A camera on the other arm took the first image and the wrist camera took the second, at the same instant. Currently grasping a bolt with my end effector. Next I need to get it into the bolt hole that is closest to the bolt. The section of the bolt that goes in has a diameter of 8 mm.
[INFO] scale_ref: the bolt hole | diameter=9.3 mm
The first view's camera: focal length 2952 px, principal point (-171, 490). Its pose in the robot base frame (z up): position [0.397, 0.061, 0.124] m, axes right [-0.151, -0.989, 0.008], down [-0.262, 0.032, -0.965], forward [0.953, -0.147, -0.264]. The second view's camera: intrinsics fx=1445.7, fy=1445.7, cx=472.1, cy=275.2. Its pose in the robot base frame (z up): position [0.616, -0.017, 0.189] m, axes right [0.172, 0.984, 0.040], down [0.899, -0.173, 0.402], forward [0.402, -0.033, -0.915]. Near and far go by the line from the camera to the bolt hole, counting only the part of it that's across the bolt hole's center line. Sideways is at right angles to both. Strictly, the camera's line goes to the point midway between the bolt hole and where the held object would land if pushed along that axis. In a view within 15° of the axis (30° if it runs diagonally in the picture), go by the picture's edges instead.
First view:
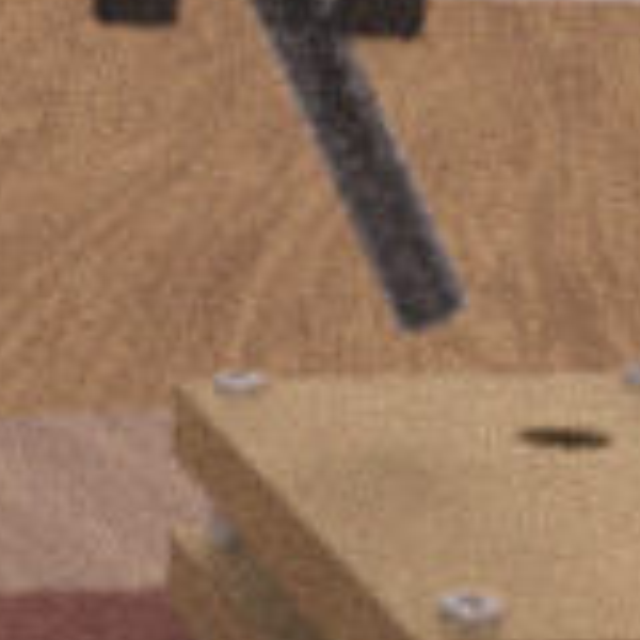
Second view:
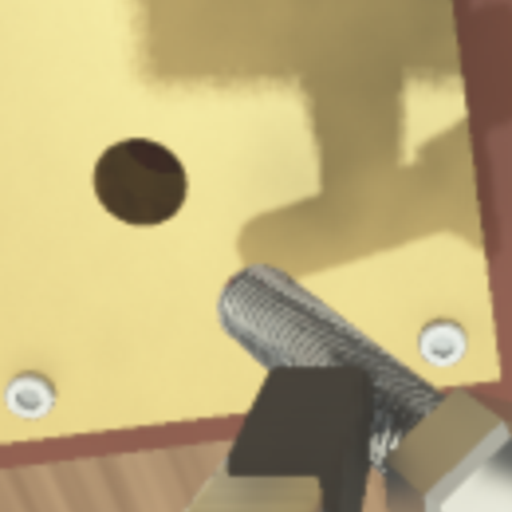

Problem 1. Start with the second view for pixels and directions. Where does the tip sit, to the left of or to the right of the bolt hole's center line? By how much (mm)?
Right, 14.0 mm

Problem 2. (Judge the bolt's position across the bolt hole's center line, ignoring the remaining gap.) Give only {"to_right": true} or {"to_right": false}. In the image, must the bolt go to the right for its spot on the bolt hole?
{"to_right": false}

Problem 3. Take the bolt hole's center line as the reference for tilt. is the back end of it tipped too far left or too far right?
right

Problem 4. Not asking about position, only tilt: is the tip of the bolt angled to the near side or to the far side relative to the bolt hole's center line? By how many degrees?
Far side, 14.4°

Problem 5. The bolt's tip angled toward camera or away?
away

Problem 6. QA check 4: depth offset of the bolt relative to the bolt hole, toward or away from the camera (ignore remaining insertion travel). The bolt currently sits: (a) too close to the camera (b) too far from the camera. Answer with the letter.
b
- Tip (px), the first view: (434, 317)
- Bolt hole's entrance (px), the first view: (564, 438)
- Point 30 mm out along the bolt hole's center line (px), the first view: (587, 129)
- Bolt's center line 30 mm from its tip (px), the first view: (311, 47)
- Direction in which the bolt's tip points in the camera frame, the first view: [0.45, 0.85, 0.29]
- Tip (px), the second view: (255, 302)
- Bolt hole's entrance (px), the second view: (140, 182)
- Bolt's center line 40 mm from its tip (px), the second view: (459, 473)
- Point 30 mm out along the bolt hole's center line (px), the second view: (76, 312)
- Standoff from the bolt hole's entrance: 10.0 mm
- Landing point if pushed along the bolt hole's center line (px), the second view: (264, 260)
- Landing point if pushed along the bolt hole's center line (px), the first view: (428, 415)
